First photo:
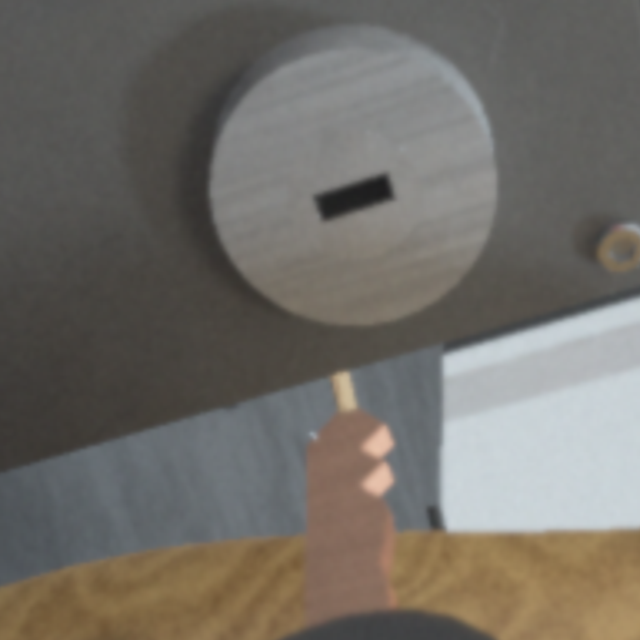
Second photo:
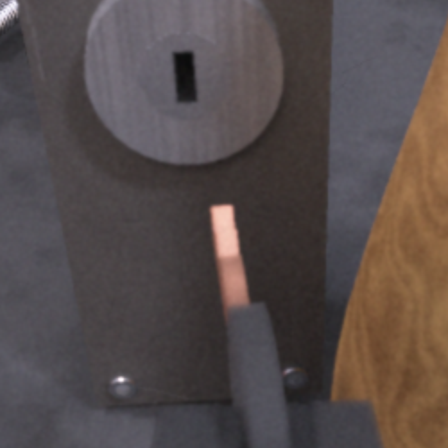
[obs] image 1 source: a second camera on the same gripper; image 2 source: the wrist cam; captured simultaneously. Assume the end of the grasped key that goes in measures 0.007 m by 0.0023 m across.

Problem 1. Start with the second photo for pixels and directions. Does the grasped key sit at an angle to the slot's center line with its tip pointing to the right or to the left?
Left
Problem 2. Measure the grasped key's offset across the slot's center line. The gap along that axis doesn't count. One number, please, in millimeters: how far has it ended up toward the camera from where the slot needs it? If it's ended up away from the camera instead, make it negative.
-2.0 mm
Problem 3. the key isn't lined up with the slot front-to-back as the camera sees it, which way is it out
back, away from the camera
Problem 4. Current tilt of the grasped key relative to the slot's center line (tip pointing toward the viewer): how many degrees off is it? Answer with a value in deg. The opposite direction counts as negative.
2
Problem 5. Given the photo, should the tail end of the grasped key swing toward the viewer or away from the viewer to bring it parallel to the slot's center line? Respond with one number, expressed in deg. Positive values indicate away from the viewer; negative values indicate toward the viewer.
-2
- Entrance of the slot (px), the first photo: (354, 197)
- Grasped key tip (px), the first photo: (350, 420)
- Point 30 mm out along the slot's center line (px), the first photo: (361, 380)
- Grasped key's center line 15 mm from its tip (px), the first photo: (351, 545)
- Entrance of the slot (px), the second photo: (185, 77)
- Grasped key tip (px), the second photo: (220, 214)
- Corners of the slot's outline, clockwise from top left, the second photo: (172, 51), (193, 50), (197, 102), (176, 103)
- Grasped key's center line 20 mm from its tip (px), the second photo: (239, 324)
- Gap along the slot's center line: 29.6 mm
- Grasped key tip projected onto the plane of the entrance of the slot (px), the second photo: (212, 90)
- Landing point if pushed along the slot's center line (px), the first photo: (345, 238)
